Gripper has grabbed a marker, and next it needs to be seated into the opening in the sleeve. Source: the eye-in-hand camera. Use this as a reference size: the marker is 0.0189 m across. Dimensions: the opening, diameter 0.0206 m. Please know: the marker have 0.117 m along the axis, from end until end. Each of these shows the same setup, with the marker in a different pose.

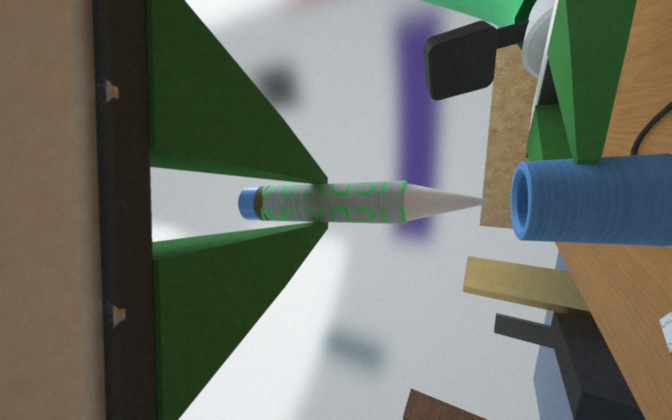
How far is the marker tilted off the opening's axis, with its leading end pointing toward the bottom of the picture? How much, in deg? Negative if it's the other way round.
0
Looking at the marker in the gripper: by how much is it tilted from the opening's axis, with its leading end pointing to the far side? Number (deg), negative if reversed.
0
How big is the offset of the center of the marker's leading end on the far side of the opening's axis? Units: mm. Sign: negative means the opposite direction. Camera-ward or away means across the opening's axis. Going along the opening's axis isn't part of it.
0.0
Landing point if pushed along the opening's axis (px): (519, 201)
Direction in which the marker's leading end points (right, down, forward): [0.92, 0.00, -0.39]

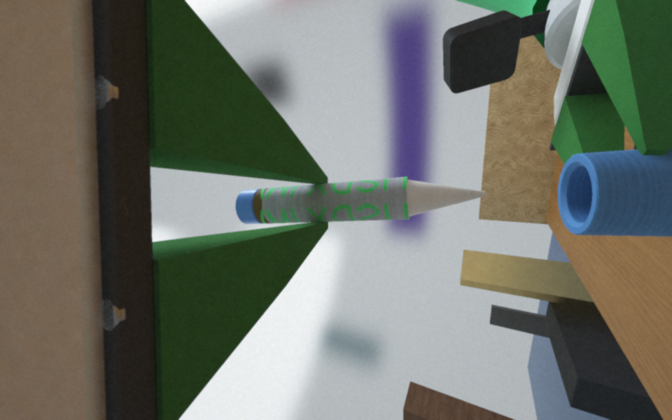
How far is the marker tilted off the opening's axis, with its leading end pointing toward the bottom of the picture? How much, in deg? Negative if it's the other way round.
-2
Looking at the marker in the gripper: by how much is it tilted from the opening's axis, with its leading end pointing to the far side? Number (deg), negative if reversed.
2
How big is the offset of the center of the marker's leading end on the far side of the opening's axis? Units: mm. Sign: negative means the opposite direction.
1.2
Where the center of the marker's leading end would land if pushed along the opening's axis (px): (572, 190)
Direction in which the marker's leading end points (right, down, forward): [0.94, -0.04, -0.33]

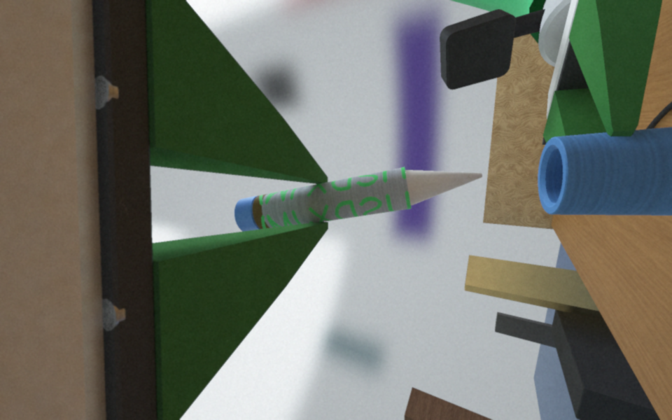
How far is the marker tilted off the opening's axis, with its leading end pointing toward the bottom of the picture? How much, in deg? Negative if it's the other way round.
-8
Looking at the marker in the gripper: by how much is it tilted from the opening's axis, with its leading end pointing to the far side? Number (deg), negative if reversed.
7
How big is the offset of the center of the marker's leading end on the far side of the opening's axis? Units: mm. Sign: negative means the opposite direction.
1.2
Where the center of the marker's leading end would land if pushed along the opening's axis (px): (549, 172)
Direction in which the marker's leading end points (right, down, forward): [0.95, -0.15, -0.28]

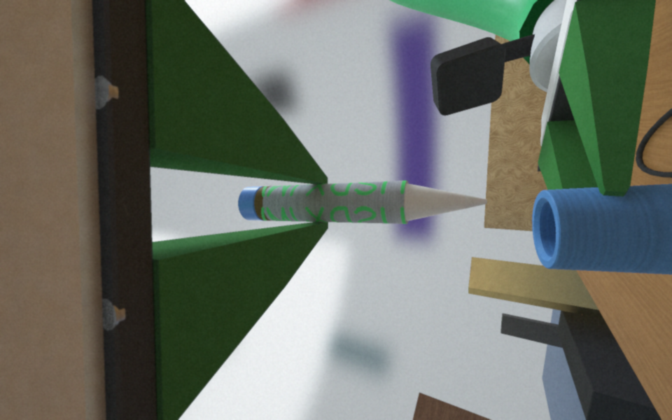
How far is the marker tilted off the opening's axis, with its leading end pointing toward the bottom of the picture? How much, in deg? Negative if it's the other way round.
2
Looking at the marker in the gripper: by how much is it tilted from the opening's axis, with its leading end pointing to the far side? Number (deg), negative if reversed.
0
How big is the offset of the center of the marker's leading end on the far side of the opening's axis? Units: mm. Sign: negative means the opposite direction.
-4.1
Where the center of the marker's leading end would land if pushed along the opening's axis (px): (546, 199)
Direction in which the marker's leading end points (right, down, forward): [0.92, 0.00, -0.39]

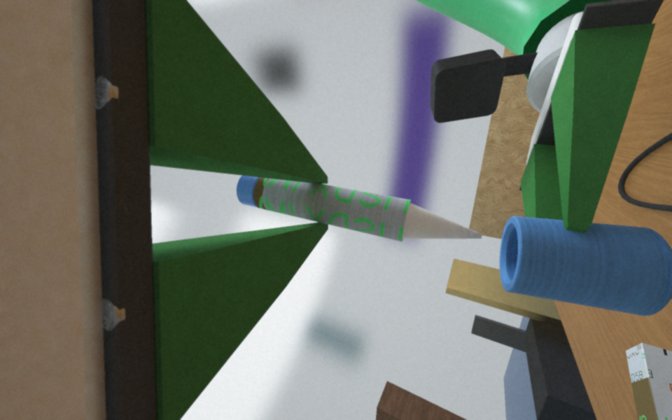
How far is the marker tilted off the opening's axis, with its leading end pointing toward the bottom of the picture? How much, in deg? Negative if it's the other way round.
6
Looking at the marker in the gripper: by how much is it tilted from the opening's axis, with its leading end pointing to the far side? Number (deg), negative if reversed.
3
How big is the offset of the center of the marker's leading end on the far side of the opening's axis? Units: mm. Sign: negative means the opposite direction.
1.6
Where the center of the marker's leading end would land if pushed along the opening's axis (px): (508, 239)
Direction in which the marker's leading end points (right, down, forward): [0.93, 0.20, -0.32]

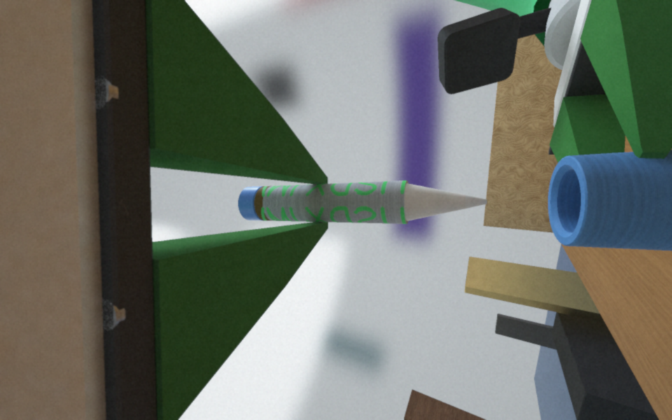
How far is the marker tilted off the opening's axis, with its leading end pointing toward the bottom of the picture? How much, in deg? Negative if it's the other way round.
0
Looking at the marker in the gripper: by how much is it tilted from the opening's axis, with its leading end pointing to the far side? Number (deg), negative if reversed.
0
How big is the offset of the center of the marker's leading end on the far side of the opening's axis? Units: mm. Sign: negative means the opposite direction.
8.8
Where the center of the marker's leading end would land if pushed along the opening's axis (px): (553, 201)
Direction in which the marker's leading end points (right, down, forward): [0.92, 0.00, -0.39]

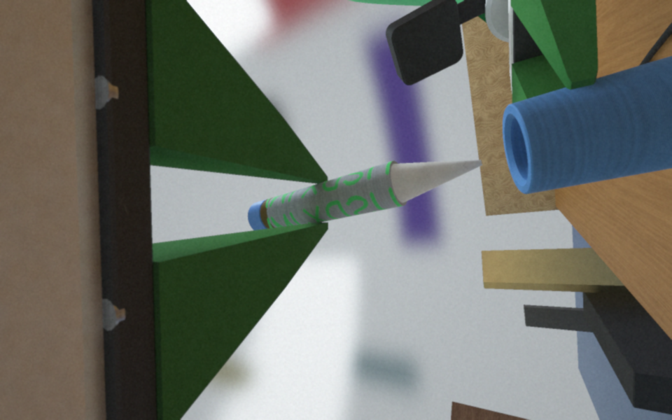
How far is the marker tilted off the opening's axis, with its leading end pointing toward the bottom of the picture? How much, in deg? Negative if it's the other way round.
-1
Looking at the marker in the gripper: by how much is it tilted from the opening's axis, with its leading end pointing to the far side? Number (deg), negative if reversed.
-10
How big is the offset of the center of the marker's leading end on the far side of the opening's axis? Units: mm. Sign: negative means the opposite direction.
2.2
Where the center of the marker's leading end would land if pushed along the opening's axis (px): (514, 154)
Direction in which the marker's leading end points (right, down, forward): [0.82, -0.18, -0.55]

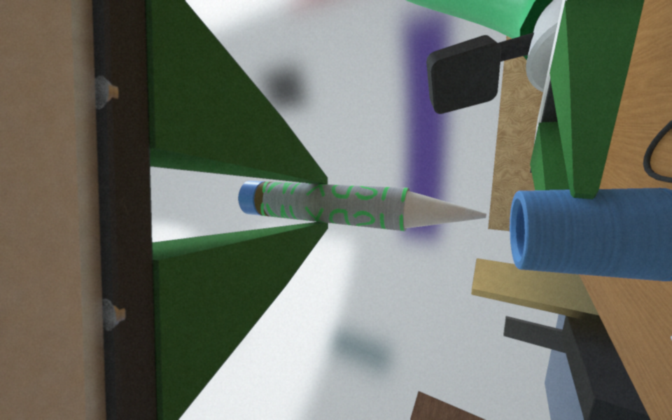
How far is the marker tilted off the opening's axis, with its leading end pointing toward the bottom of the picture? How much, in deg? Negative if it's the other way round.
4
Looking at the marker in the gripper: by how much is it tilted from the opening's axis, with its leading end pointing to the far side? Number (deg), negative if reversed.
2
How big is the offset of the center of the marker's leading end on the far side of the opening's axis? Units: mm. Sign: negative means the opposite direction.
-0.5
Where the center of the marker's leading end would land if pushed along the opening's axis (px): (517, 216)
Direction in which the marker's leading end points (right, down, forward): [0.92, 0.08, -0.39]
